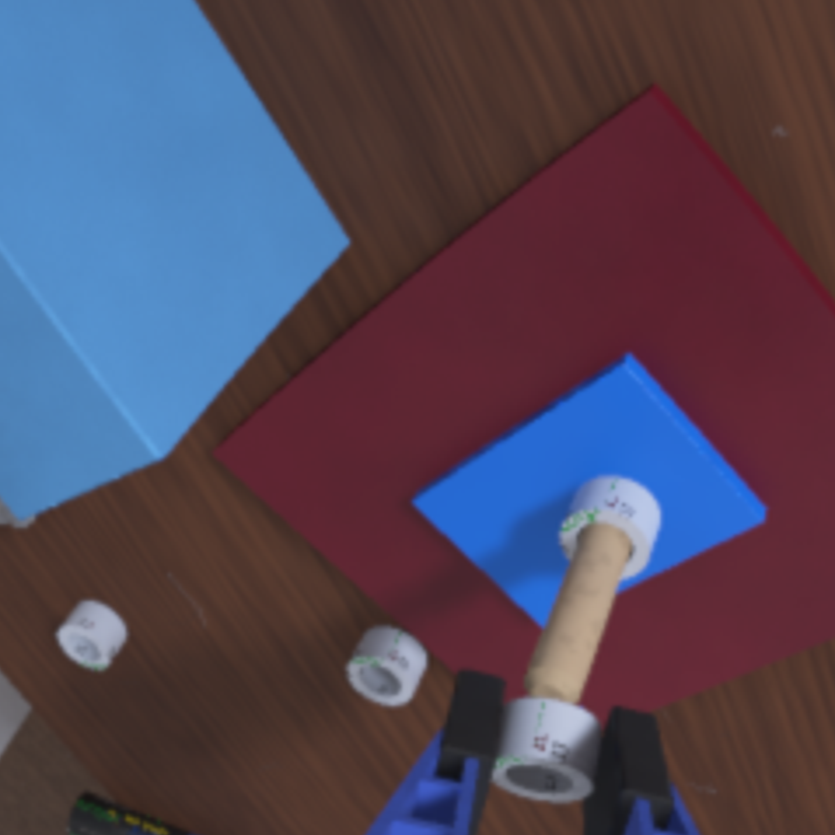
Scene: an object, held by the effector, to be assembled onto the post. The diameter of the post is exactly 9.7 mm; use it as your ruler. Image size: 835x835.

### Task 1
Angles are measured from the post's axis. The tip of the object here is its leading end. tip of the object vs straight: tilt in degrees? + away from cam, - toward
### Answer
-12°

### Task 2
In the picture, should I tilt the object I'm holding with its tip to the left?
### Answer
No

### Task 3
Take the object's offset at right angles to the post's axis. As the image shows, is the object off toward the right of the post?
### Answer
Yes

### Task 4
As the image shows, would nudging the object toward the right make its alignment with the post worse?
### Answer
Yes
